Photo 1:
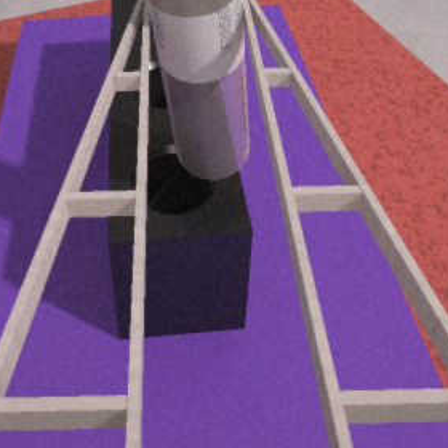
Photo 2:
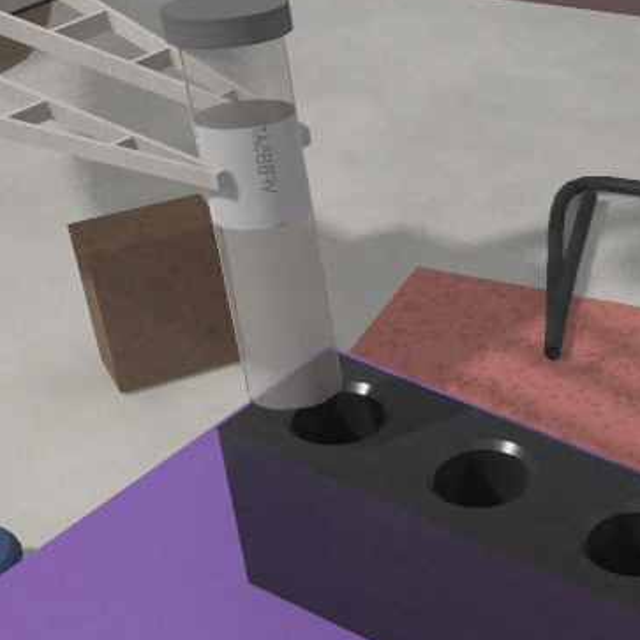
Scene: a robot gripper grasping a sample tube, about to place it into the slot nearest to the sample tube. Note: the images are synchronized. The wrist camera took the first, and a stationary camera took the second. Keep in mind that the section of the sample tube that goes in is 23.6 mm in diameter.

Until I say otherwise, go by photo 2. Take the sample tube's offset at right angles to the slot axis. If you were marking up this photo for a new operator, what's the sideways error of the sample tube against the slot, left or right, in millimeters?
Left, 9.8 mm
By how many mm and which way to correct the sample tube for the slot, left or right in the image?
9.8 mm right
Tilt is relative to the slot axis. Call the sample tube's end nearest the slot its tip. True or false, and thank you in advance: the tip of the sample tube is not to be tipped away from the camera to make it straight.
False
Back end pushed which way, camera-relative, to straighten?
Toward the camera.
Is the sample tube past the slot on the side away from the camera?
No
